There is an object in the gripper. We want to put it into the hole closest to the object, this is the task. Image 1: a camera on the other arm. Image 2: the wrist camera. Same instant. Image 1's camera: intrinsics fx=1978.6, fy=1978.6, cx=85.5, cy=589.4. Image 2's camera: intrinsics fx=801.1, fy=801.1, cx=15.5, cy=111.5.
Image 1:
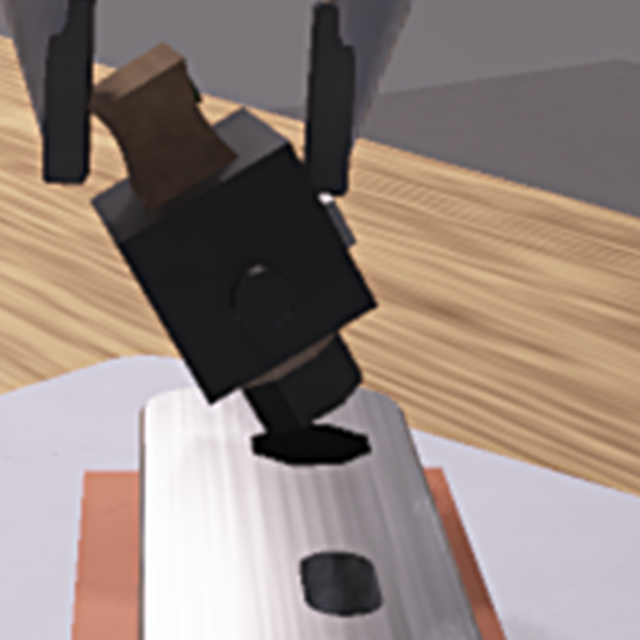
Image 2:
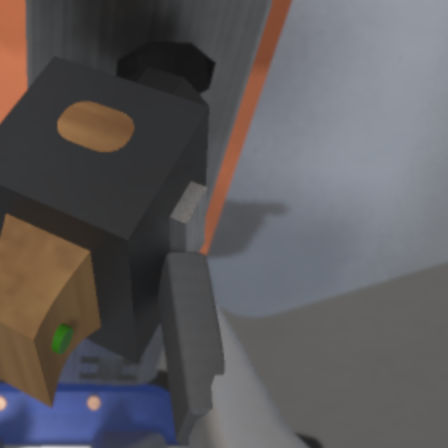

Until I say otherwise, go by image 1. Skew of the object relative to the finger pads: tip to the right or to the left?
right
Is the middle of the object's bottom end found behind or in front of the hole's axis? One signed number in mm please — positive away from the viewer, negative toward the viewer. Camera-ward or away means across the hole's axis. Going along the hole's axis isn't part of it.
-0.1
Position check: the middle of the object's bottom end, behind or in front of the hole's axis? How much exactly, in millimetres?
0.1 mm in front
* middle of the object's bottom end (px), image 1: (312, 402)
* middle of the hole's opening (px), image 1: (310, 444)
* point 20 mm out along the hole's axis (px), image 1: (314, 296)
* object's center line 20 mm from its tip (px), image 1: (239, 272)
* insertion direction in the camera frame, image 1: [0.02, 0.91, 0.42]
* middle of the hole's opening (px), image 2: (164, 74)
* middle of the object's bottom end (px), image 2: (167, 103)
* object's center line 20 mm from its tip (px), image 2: (106, 194)
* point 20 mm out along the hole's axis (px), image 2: (171, 177)
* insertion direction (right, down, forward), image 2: [0.06, -0.78, 0.62]
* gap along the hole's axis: 5.8 mm
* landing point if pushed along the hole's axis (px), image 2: (165, 75)
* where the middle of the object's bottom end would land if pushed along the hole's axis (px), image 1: (311, 444)
